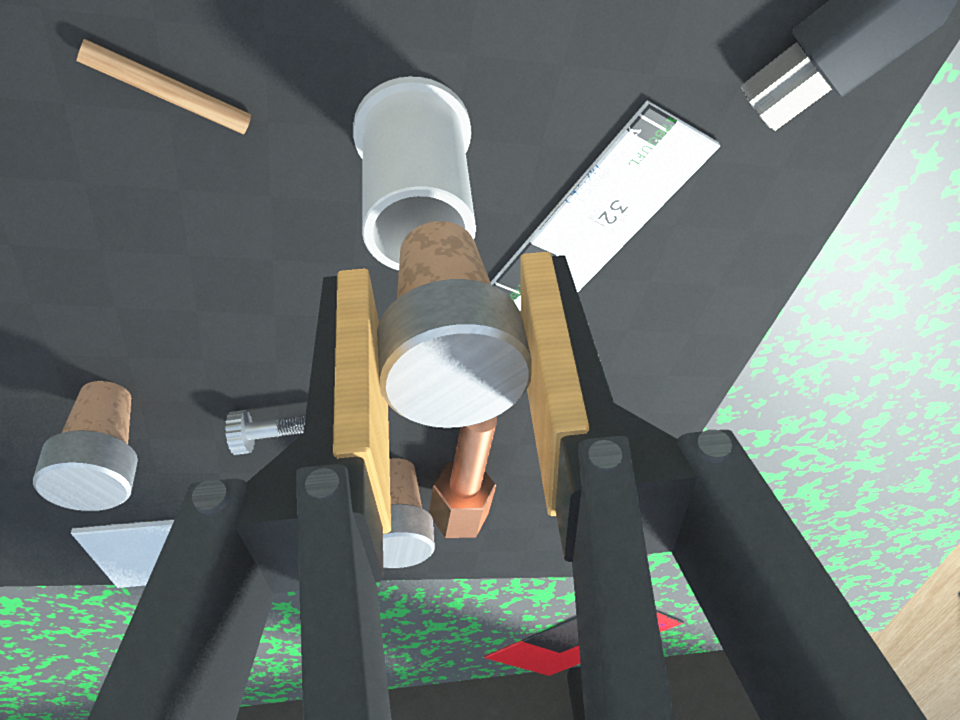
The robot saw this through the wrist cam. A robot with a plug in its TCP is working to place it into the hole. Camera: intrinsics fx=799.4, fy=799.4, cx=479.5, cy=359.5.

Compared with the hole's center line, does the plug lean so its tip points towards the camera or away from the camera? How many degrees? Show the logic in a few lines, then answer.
If it were straight, the plug would be seen about 43° from end-on
It's seen about 40° from end-on
Its tail end leans 43 - 40 = 3° towards the camera, so its tip points away from the camera
Final answer: away, 3°

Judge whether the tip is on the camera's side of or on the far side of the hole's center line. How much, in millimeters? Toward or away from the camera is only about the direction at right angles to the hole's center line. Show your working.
Tip at (438, 251), hole at (419, 233)
Gap along the axis ≈ 9.5 mm
Pushed straight in, it lands at (435, 219)
Its miss has a component of 12.1 px towards the camera
Scale that way ≈ 3.69 px/mm
Offset = 12.1 / 3.69 = 3.3 mm
Final answer: camera's side, 3.3 mm

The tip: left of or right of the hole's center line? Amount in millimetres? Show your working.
Tip at (438, 251), hole at (419, 233)
Gap along the axis ≈ 9.5 mm
Pushed straight in, it lands at (435, 219)
Its miss has a component of 16.7 px right
Scale that way ≈ 4.82 px/mm
Offset = 16.7 / 4.82 = 3.5 mm
Final answer: right, 3.5 mm

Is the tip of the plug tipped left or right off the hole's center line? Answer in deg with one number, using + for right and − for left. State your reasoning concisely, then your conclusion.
Tip at (438, 251)
30 mm back along its center line: (454, 363)
If it were straight, that would be at (448, 368)
The difference has a component of 6.7 px right
At about 5.74 px/mm, that's 6.7 / 5.74 = 1.2 mm
Its tail end leans asin(1.2 / 30) = 2° that way, so its tip points left
Final answer: -2

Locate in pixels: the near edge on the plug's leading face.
(435, 221)

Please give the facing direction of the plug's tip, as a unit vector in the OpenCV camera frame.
[-0.13, -0.74, 0.66]

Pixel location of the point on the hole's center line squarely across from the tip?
(421, 264)

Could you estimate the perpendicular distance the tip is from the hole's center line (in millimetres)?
4.8 mm
